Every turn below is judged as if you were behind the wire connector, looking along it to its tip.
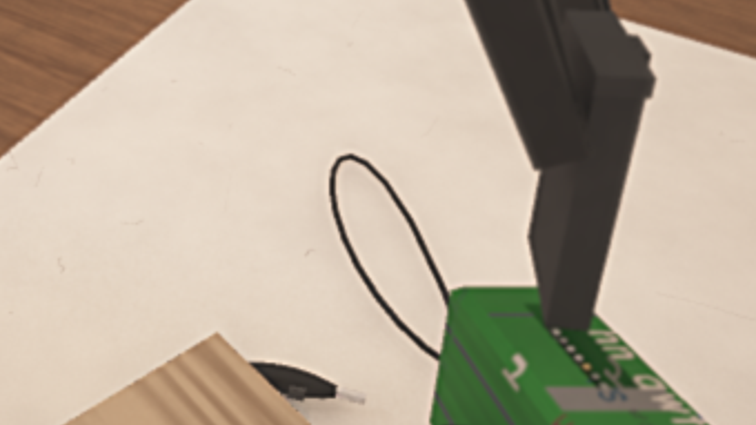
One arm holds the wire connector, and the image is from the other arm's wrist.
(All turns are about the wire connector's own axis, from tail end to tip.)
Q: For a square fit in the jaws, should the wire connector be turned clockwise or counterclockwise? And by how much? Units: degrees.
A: clockwise, 24 degrees
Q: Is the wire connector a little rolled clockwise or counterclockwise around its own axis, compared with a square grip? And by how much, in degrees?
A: counterclockwise, 24 degrees
